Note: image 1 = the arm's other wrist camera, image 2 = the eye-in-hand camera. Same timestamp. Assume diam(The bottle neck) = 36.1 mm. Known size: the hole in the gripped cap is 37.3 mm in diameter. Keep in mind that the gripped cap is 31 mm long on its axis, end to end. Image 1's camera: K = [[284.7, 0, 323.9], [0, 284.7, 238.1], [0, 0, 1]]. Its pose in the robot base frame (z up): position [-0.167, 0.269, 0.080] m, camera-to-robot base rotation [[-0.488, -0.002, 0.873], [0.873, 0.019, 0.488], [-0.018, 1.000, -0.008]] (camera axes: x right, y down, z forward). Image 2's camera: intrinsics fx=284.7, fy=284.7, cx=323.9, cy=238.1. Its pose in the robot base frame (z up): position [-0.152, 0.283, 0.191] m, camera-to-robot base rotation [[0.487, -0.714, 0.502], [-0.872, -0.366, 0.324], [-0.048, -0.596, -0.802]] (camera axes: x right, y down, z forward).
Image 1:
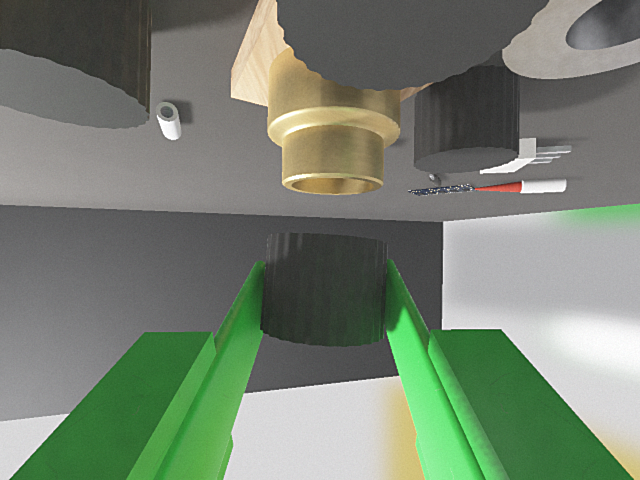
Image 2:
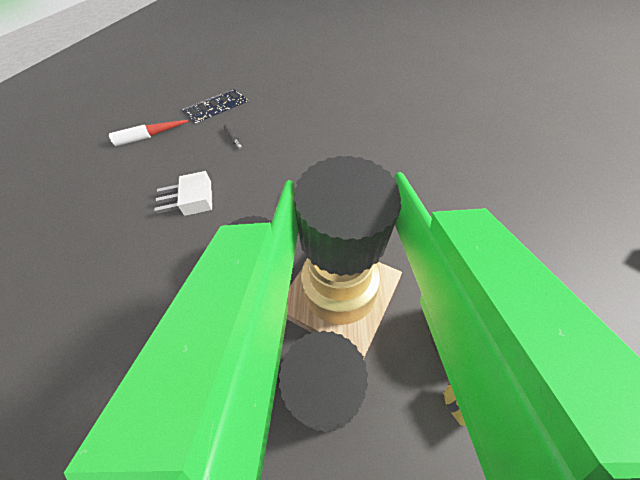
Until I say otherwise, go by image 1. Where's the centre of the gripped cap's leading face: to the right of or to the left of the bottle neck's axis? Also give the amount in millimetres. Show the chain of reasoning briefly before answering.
Leading end at (327, 240), bottle neck at (332, 186)
Gap along the axis ≈ 19.4 mm
Pushed straight on, it lands at (328, 186)
Its miss has a component of 3.9 px left
Scale that way ≈ 2.77 px/mm
Offset = 3.9 / 2.77 = 1.4 mm
Answer: Left, 1.4 mm
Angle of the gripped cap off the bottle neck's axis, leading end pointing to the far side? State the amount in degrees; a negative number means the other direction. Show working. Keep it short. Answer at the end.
If it were straight, the gripped cap would be seen about 90° from end-on
It's seen about 85° from end-on
Its back end leans 90 - 85 = 5° to the near side, so its leading end points to the far side
Answer: 5
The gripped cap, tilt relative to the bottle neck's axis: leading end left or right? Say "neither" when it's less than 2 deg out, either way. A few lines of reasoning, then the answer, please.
Leading end at (327, 240)
30 mm back along its center line: (322, 325)
If it were straight, that would be at (326, 323)
The difference has a component of 4.1 px left
At about 2.81 px/mm, that's 4.1 / 2.81 = 1.5 mm
Its back end leans asin(1.5 / 30) = 3° that way, so its leading end points right
Answer: Right
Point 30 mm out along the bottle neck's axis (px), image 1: (331, 270)
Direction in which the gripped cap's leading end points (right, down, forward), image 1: [0.07, -0.99, 0.10]
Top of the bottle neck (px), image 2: (340, 257)
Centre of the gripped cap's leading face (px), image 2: (343, 235)
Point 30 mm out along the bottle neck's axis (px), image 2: (340, 222)
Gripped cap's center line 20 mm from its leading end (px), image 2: (345, 210)
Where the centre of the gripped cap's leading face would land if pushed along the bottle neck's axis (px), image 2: (342, 257)
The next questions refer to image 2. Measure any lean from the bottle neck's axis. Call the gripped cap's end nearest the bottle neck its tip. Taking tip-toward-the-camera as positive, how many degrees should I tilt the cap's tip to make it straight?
5 degrees
